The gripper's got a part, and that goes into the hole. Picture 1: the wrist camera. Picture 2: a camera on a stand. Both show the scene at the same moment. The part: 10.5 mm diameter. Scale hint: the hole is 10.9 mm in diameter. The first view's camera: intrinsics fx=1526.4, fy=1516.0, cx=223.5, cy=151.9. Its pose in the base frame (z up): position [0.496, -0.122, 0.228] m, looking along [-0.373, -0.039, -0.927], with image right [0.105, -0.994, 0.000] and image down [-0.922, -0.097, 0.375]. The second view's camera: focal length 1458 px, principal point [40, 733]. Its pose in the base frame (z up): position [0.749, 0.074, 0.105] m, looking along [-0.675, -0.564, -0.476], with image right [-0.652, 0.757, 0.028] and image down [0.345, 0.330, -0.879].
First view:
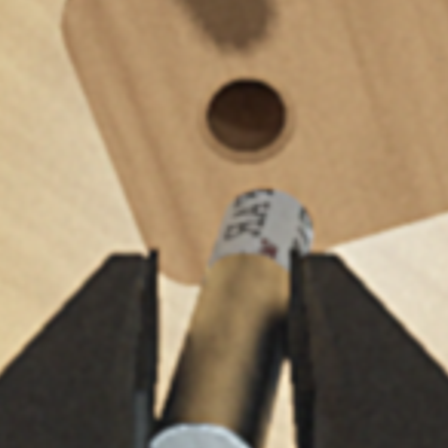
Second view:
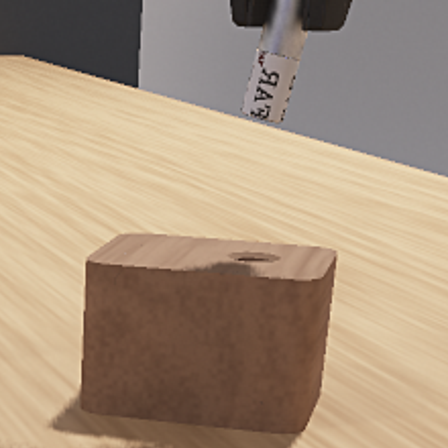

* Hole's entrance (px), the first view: [246, 118]
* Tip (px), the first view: [268, 226]
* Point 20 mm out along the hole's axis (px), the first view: [248, 177]
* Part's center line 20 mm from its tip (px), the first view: [241, 323]
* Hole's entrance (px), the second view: [253, 256]
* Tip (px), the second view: [261, 118]
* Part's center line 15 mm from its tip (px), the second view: [279, 51]
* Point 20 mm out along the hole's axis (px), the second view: [261, 172]
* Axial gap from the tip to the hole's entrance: 32 mm
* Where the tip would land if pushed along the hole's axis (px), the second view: [248, 255]
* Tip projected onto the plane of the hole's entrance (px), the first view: [261, 126]
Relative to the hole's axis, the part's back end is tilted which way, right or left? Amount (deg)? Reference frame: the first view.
Left, 9.6°
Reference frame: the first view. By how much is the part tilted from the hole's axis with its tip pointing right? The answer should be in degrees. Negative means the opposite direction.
9.6
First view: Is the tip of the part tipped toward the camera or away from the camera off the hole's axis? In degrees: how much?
Toward, 5.0°
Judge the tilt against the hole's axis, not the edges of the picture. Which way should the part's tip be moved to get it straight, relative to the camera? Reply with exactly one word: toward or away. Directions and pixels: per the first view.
away
